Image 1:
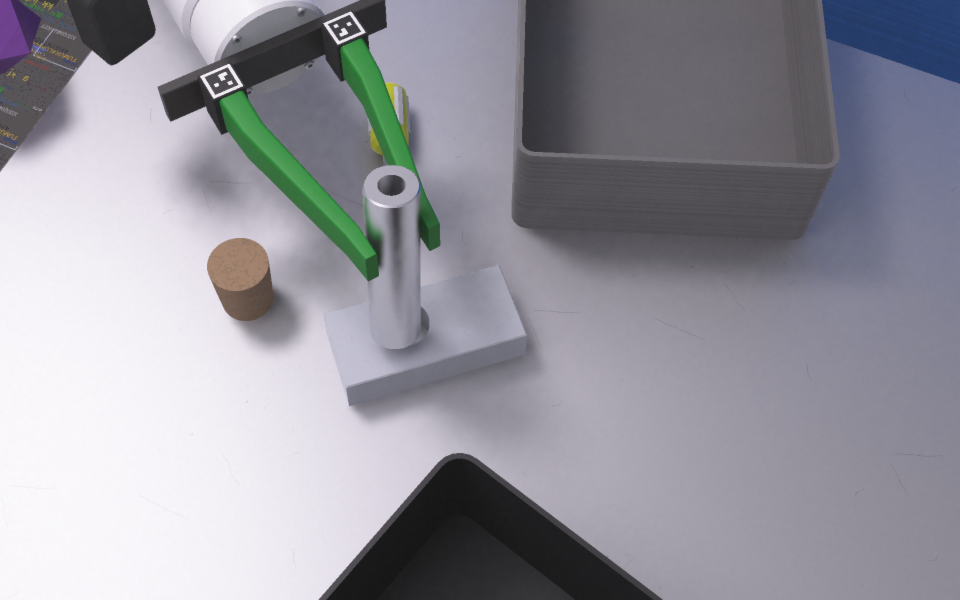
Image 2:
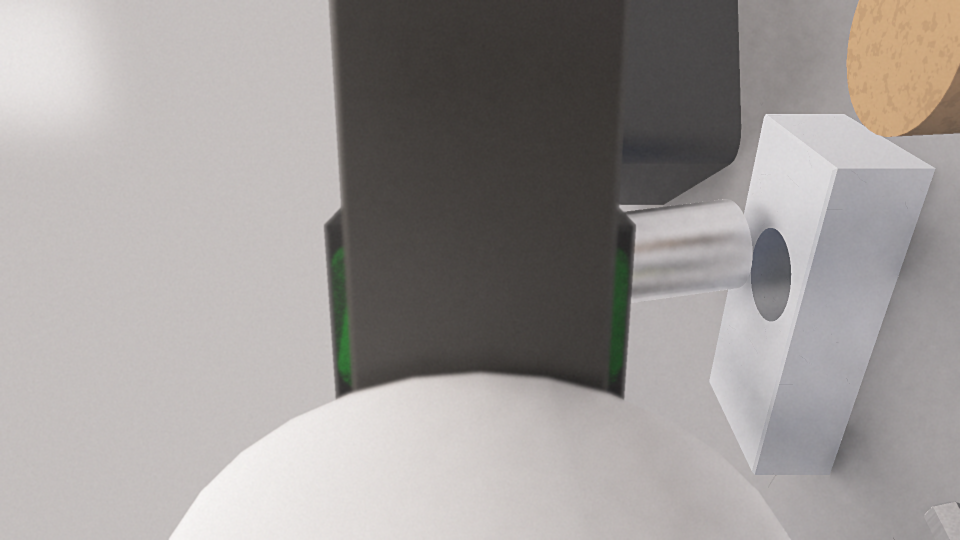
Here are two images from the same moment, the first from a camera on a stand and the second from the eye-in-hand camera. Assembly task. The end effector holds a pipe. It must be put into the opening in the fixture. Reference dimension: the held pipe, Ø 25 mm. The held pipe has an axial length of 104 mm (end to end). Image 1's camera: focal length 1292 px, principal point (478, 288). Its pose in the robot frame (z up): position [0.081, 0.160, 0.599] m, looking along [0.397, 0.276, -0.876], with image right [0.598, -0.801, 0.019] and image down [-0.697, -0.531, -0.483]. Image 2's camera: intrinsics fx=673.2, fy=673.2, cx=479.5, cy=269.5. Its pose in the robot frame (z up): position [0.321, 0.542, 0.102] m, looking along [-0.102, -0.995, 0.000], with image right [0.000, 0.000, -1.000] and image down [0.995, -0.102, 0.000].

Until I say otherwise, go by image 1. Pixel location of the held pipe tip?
(395, 328)
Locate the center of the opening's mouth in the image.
(404, 323)
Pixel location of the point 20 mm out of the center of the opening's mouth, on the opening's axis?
(402, 304)
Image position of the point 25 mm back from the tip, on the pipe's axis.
(394, 297)
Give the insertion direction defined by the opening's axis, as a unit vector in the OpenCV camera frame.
[-0.02, 0.48, 0.88]
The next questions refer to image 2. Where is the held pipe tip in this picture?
(729, 243)
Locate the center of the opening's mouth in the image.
(769, 274)
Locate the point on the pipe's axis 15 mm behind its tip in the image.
(677, 250)
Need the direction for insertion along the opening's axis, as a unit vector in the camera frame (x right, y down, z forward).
[1.00, 0.00, 0.00]
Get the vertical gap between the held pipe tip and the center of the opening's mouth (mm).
10.0
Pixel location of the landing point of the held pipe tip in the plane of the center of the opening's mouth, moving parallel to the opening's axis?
(765, 243)
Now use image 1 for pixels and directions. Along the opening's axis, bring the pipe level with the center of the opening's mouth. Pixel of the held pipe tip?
(396, 337)
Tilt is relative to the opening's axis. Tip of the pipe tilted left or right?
Left
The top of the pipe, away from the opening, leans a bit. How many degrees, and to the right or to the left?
2° to the right
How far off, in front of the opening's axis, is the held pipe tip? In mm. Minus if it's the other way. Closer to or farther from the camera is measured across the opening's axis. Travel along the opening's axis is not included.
+7.6
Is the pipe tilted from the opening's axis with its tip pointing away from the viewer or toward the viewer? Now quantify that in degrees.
9° toward
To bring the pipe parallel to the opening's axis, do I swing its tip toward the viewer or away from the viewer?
away
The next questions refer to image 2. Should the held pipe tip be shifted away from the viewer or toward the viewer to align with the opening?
toward
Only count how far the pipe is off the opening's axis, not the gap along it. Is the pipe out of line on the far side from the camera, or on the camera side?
On the far side from the camera, 2.8 mm.
